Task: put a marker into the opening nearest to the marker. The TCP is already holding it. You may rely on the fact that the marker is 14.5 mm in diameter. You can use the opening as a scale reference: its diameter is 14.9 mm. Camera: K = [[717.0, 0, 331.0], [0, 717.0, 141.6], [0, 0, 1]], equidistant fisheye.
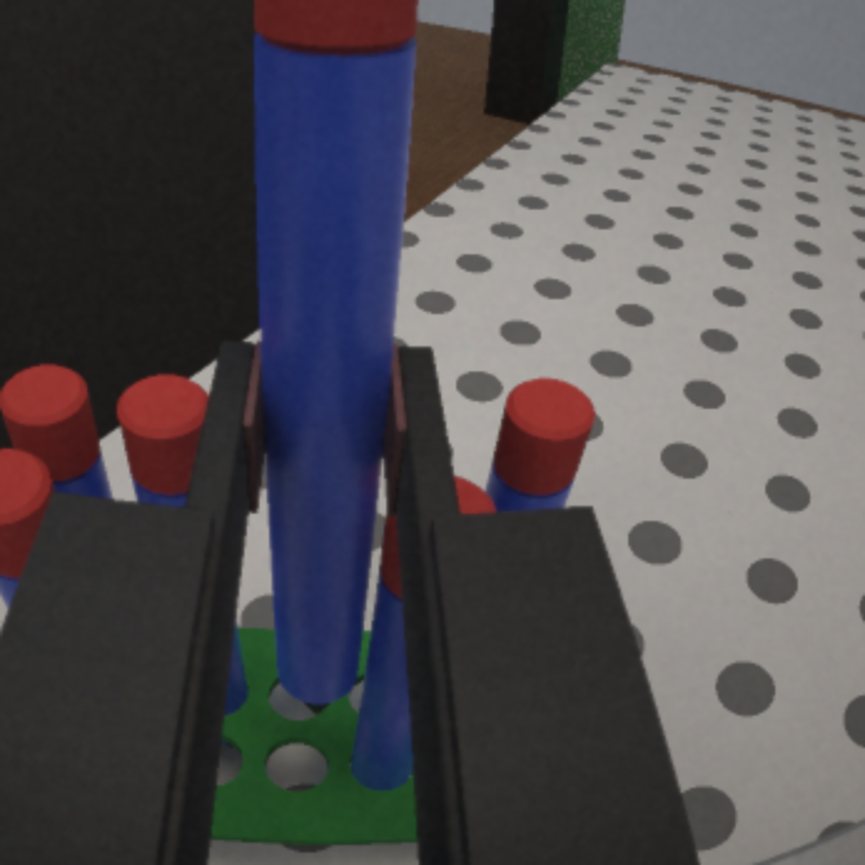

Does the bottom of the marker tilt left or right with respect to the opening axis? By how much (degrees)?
0°

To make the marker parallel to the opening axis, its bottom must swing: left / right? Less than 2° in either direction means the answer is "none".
none

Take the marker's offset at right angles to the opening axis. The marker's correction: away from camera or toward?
Toward the camera.

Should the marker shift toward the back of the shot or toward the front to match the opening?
Toward the front
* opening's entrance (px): (296, 764)
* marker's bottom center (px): (316, 711)
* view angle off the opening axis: 19°
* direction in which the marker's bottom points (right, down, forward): [-0.02, 0.93, 0.36]
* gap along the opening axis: 31.3 mm
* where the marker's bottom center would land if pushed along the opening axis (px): (315, 757)
